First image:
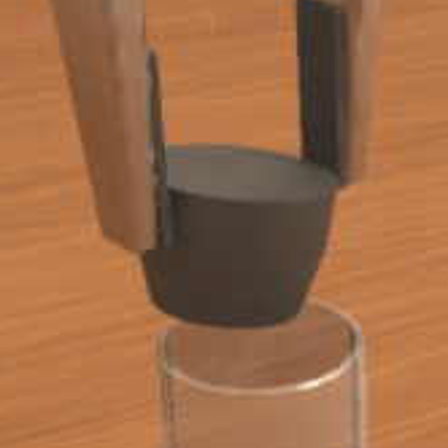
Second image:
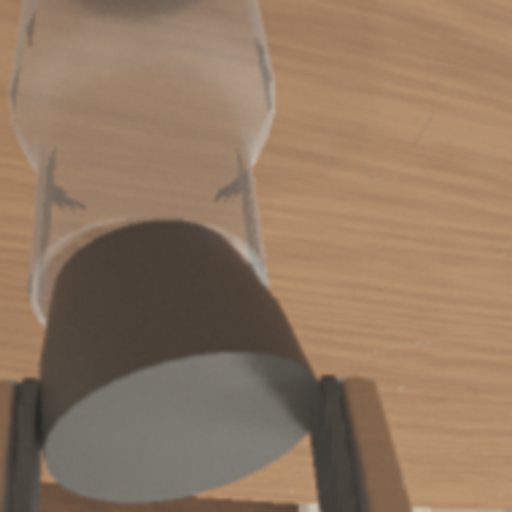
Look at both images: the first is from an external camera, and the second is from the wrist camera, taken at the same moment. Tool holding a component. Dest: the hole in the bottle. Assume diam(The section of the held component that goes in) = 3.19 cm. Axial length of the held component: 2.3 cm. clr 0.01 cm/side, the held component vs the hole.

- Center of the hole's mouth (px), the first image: (261, 340)
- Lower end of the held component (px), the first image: (226, 301)
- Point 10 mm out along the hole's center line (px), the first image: (258, 288)
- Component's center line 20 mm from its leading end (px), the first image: (235, 191)
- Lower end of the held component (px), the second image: (146, 286)
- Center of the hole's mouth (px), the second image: (148, 297)
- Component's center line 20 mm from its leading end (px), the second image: (179, 412)
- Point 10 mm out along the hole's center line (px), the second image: (149, 356)
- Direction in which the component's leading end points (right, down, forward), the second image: [-0.18, -0.70, 0.69]
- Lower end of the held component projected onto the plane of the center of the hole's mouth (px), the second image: (145, 260)
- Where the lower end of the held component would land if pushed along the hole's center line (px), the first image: (228, 323)
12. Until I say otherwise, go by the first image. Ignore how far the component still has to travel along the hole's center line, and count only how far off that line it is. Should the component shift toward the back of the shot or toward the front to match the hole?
Toward the front
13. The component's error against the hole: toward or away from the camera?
Away
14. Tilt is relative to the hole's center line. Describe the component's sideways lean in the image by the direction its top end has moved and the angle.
Right, 8°
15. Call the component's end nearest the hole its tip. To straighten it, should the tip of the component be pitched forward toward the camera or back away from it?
The tip should be pitched back away from the camera.
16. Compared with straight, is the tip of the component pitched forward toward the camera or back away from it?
The tip is pitched forward toward the camera.
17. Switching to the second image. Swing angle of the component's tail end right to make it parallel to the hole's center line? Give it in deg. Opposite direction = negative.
-10
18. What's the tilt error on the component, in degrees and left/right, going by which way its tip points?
10° left
